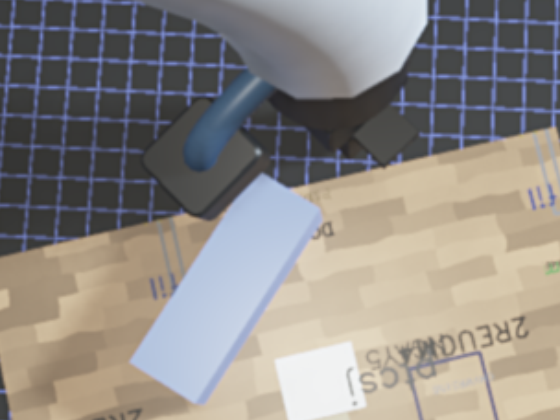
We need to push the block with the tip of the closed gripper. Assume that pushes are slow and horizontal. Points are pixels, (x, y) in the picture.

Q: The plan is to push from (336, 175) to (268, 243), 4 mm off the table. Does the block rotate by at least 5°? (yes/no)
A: no
